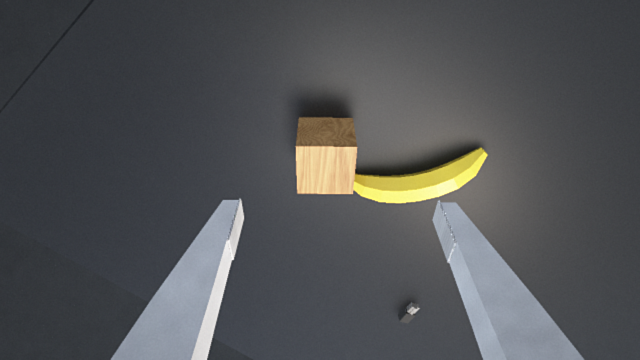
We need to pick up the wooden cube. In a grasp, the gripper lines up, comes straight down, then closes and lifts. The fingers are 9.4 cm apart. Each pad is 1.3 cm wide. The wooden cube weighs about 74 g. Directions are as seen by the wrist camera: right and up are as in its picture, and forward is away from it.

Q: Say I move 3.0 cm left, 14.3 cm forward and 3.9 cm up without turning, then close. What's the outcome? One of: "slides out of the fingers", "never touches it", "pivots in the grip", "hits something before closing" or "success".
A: hits something before closing
